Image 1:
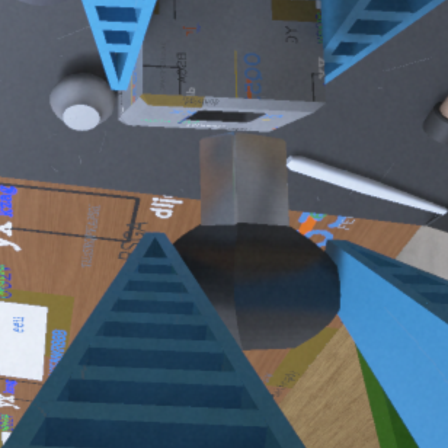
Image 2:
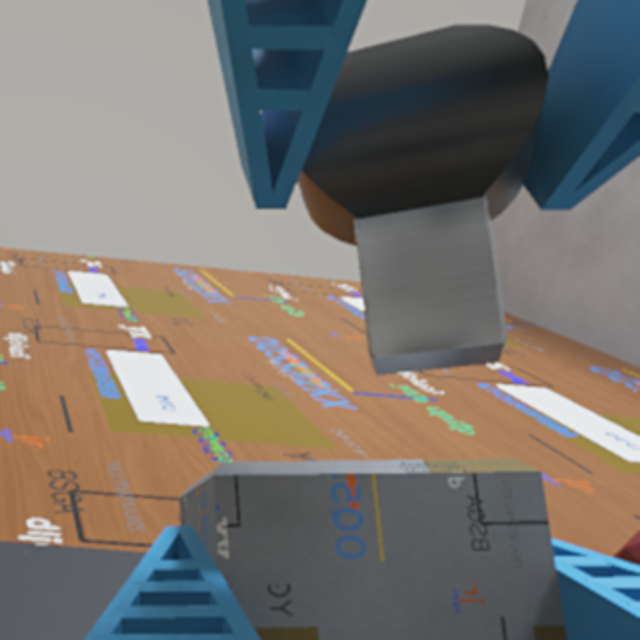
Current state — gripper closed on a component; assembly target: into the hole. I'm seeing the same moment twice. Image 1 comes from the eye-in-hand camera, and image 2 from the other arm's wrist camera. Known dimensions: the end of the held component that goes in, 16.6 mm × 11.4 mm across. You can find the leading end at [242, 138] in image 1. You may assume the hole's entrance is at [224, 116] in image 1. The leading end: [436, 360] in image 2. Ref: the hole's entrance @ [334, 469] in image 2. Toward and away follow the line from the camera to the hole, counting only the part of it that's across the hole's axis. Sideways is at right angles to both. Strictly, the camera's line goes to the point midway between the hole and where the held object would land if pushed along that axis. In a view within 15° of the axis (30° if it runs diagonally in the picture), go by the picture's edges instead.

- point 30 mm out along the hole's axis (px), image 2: [318, 297]
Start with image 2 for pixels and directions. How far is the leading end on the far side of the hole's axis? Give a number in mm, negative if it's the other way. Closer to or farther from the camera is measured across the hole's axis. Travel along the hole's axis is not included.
-22.6
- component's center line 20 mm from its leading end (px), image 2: [419, 225]
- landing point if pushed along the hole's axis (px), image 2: [446, 441]
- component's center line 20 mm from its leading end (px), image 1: [244, 224]
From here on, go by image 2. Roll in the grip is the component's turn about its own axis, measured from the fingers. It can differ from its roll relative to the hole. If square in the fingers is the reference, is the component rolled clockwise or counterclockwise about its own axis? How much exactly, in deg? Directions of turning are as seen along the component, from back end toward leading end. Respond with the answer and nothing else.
27° clockwise
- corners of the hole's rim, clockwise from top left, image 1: [184, 120], [199, 109], [268, 113], [248, 123]
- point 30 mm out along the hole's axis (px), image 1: [227, 224]
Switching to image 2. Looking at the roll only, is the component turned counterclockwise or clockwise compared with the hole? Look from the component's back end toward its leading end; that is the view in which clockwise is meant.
clockwise
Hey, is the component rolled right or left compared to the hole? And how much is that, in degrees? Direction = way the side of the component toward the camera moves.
24° left
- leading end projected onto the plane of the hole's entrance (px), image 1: [240, 92]
